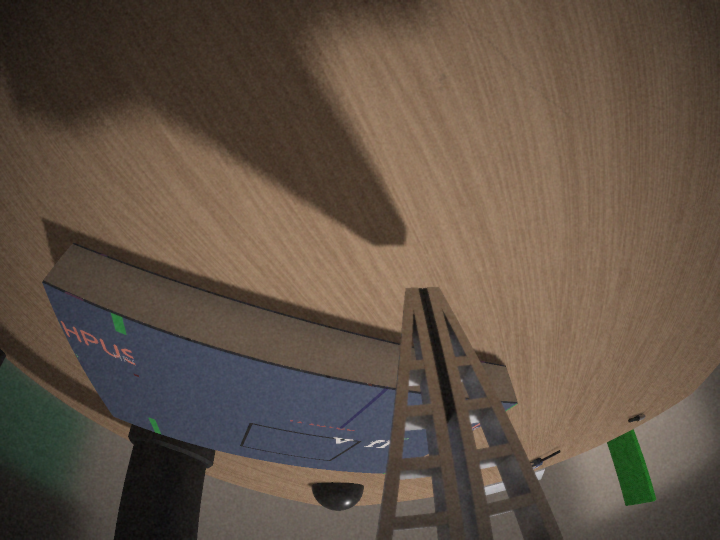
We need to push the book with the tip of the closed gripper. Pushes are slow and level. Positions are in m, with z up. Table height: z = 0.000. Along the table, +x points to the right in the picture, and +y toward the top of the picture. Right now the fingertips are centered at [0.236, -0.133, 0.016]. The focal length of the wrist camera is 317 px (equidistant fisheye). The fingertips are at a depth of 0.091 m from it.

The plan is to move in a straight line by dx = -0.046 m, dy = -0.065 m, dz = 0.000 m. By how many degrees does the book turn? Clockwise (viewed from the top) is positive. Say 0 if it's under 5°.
0

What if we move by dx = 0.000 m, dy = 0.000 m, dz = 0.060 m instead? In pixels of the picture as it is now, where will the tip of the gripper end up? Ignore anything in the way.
[460, 516]
